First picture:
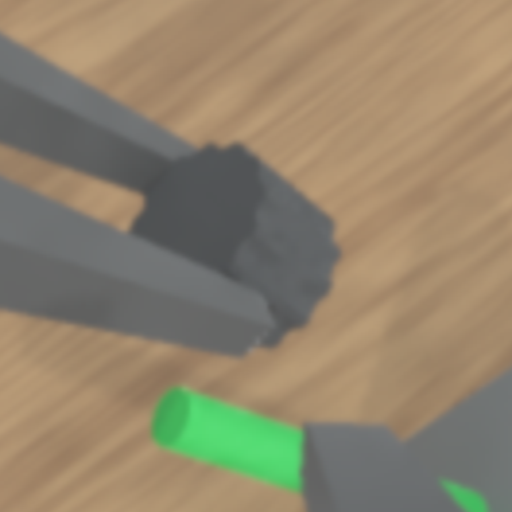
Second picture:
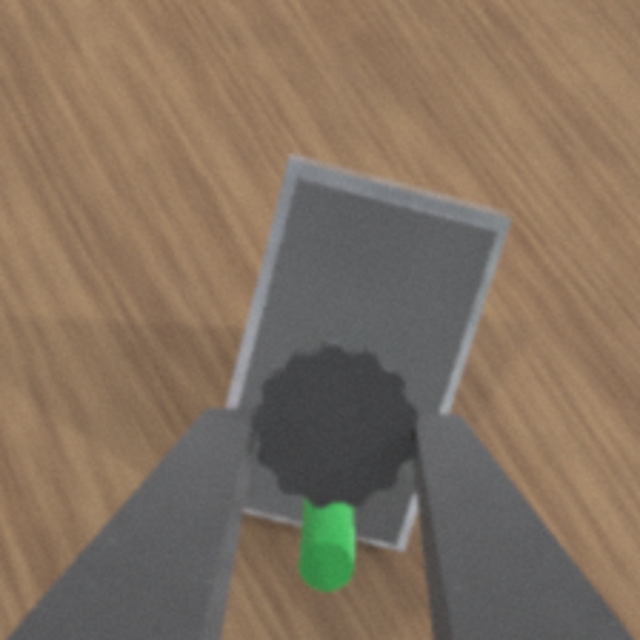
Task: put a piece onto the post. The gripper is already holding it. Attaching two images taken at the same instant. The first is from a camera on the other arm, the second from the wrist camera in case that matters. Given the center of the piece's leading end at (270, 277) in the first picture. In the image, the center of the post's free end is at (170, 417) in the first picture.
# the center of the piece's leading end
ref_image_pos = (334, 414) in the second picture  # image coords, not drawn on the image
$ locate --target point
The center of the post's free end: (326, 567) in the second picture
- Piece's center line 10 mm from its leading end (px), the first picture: (223, 241)
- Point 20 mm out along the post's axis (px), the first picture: (51, 376)
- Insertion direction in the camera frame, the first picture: [0.82, 0.27, 0.51]
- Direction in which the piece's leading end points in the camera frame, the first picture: [0.66, 0.41, 0.63]
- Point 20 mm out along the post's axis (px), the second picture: (324, 633)
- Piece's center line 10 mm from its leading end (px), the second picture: (334, 422)
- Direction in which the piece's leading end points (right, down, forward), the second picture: [0.00, -0.11, 0.99]
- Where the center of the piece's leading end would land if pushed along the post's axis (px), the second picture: (334, 407)
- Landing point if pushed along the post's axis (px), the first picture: (288, 285)
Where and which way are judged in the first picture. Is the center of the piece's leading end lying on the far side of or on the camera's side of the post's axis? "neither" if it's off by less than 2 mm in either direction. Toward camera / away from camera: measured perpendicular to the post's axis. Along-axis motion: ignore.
Camera's side
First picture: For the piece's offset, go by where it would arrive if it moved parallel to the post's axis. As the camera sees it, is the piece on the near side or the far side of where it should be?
the near side
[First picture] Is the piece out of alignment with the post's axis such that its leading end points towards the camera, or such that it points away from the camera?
Away
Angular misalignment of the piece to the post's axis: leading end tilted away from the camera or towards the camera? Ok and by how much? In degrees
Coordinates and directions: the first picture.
8.3° away
